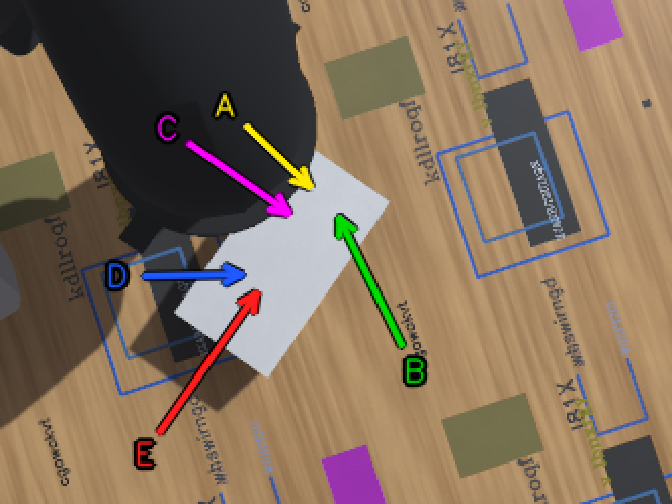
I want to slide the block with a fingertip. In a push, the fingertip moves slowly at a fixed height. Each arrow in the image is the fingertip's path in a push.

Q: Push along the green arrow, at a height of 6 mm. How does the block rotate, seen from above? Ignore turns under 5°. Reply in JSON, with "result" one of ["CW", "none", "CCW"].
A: {"result": "CCW"}
